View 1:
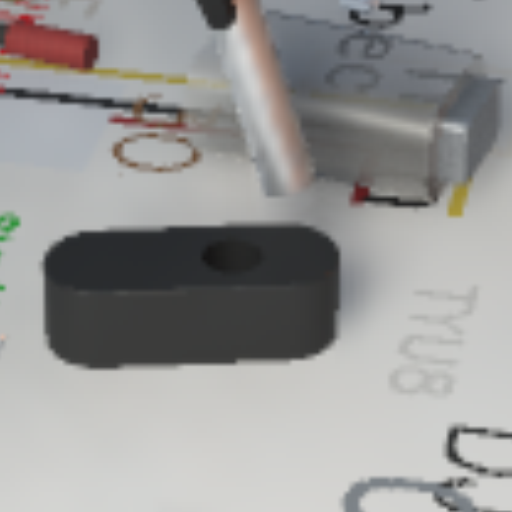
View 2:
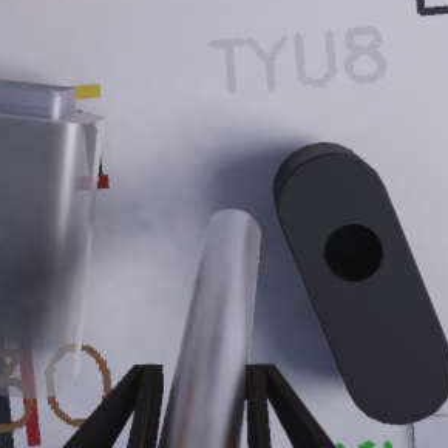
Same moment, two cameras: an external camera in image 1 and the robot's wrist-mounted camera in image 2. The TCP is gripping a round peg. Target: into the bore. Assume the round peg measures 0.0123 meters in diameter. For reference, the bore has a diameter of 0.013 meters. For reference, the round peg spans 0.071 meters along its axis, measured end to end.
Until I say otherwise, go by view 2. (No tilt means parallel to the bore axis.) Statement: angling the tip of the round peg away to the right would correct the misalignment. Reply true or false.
false
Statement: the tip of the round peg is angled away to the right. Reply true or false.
true
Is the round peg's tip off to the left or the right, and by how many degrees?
The right, 11°
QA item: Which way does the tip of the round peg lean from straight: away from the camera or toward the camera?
The tip leans 17° toward the camera.
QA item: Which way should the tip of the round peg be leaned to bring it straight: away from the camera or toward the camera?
The tip should be leaned 17° away from the camera.
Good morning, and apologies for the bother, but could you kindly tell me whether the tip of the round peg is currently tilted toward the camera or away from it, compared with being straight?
Toward
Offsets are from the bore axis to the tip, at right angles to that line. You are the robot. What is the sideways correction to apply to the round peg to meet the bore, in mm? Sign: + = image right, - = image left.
+23.9 mm
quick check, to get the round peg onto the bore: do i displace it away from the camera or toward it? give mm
away from the camera, 13.0 mm
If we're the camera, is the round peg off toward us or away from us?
toward us
